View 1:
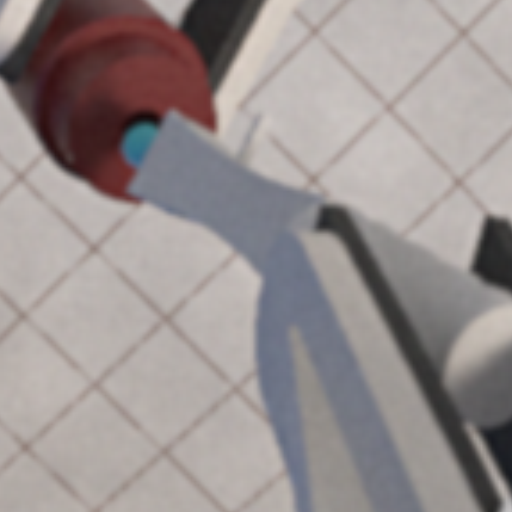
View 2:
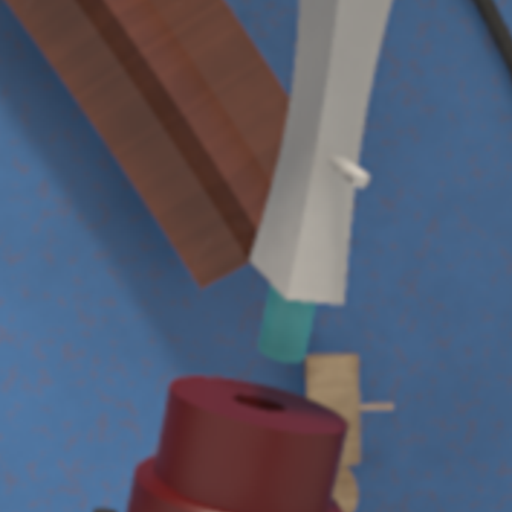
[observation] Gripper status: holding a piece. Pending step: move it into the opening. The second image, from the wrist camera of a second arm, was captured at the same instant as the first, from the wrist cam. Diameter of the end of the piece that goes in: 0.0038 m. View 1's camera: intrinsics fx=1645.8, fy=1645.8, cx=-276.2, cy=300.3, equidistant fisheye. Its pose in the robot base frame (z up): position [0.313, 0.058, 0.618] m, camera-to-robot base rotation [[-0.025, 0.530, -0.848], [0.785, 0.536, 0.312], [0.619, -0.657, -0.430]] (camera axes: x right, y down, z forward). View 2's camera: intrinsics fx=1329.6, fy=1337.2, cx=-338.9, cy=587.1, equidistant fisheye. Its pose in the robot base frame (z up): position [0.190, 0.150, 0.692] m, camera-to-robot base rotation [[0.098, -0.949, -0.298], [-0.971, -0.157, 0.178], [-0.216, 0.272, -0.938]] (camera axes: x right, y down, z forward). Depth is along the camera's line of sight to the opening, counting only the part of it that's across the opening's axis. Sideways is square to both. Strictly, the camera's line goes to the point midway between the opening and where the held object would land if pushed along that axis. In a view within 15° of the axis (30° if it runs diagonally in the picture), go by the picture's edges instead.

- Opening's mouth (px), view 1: (143, 130)
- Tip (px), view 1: (142, 145)
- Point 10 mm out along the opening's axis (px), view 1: (176, 172)
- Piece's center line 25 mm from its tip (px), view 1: (275, 227)
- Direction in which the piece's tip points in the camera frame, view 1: [-0.18, -0.33, 0.93]
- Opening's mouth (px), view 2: (259, 403)
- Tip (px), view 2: (280, 352)
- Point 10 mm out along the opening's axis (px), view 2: (282, 276)
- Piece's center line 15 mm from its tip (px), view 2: (317, 165)
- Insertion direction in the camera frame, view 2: [-0.06, 0.91, 0.41]
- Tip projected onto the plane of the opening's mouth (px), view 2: (271, 403)
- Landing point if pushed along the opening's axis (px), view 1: (129, 129)
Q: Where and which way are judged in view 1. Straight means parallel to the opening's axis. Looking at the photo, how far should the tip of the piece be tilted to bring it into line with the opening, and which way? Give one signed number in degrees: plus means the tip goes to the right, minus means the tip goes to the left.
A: 7°
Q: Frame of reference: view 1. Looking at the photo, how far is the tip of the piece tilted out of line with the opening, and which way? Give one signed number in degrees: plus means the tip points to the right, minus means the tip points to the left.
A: -7°
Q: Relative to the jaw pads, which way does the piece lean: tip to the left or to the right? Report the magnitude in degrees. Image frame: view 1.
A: 12° left
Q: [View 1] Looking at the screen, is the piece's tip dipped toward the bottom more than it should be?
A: Yes
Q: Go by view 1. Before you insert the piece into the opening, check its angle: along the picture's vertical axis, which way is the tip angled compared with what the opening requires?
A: Down
